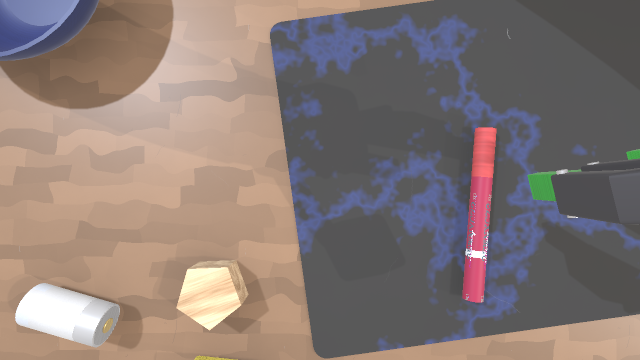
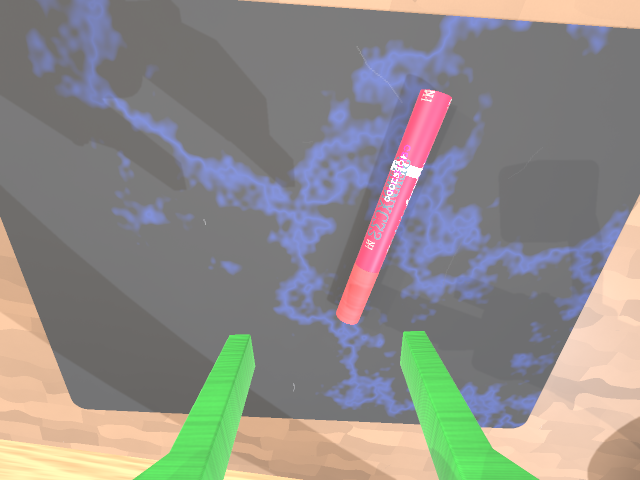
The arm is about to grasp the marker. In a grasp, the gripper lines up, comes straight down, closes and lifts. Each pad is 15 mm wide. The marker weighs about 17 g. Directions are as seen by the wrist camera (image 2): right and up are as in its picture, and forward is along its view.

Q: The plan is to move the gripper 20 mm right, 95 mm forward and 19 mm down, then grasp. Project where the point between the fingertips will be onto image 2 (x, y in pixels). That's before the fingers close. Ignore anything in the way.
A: (351, 323)

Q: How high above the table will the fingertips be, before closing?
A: 5 mm

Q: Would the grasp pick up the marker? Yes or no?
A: No

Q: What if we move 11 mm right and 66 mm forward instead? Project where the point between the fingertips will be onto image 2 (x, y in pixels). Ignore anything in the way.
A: (342, 306)

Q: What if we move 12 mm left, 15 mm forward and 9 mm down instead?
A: (297, 355)
